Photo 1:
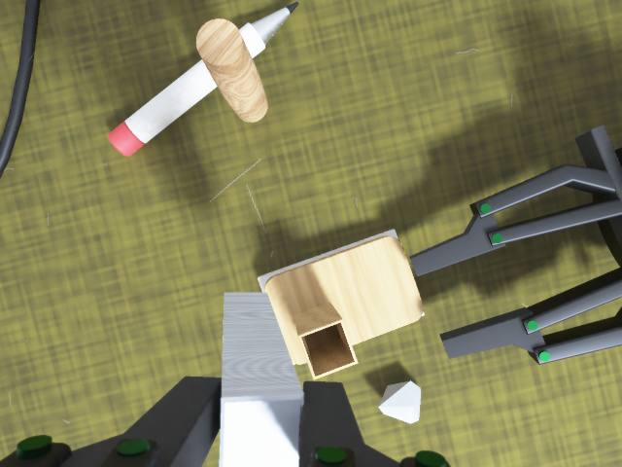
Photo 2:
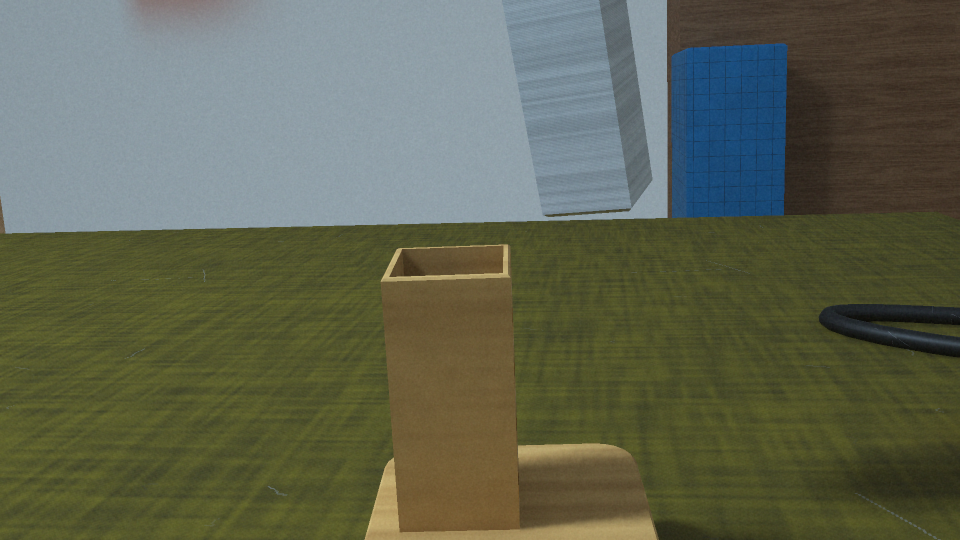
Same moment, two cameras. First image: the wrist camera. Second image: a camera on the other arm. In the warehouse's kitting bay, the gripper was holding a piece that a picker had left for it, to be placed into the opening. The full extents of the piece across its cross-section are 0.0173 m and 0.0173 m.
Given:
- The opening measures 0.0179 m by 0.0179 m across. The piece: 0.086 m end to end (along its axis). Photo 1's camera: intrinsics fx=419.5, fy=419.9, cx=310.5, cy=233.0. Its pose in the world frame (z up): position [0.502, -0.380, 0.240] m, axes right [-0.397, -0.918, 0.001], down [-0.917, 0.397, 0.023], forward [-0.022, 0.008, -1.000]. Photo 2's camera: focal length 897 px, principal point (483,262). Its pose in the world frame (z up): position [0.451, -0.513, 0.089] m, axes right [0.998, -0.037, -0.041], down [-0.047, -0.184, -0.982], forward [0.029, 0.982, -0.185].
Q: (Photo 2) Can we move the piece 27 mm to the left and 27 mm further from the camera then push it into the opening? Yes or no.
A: No. That move goes the wrong way. Swing the piece's back end 9° to the right and 5° further from the camera, pivoting on its tip. Turn it 22° anticlockwise, as seen from its back end. Move the piece 27 mm to the left and 27 mm nearer to the camera. Then push it straight in.
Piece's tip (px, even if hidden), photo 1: (245,312)
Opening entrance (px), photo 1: (328,349)
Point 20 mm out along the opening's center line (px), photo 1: (333,363)
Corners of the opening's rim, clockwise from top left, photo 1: (301,337), (340,322), (354,361), (315,376)
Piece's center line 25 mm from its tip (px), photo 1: (247,333)
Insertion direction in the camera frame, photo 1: [-0.07, 0.00, 1.00]
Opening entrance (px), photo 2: (449,260)
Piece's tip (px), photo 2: (599,200)
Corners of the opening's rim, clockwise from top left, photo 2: (402,249), (503,245), (502,273), (389,276)
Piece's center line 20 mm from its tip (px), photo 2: (582,99)
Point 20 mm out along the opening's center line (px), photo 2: (442,140)
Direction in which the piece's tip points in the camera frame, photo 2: [0.20, 0.93, 0.32]
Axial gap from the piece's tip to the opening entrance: 4 mm
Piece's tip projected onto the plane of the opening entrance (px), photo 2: (599,219)
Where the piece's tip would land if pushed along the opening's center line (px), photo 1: (245,310)

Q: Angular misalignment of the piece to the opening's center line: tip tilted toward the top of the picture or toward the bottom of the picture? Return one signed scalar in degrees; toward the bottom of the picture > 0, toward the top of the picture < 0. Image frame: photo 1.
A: -7
